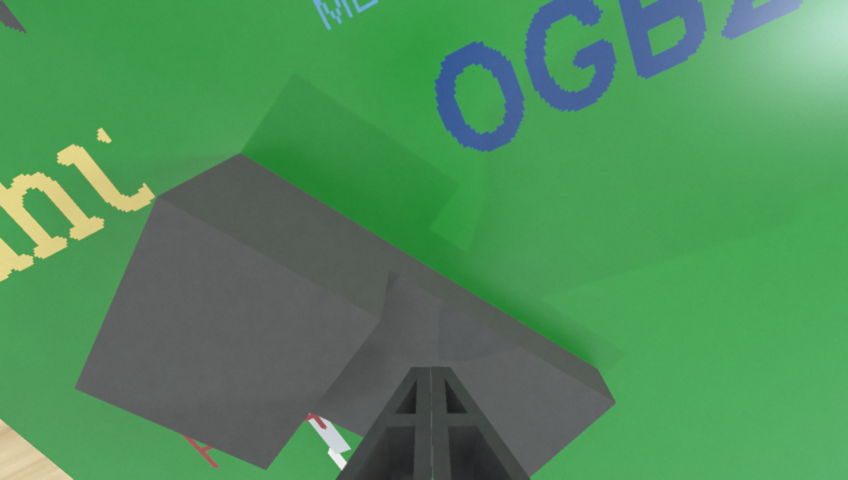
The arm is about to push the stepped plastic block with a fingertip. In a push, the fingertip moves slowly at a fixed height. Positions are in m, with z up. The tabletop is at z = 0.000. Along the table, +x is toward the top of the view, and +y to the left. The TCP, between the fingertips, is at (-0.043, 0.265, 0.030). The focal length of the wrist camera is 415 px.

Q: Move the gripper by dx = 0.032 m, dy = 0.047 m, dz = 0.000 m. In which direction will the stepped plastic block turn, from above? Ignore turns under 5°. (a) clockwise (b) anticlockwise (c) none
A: b

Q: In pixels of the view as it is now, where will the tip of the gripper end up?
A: (234, 285)

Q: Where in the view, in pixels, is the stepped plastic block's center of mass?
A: (343, 343)

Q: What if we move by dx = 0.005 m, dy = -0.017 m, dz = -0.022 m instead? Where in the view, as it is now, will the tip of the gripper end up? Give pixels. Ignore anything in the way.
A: (485, 326)

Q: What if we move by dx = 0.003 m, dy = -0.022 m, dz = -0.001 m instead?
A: (514, 377)
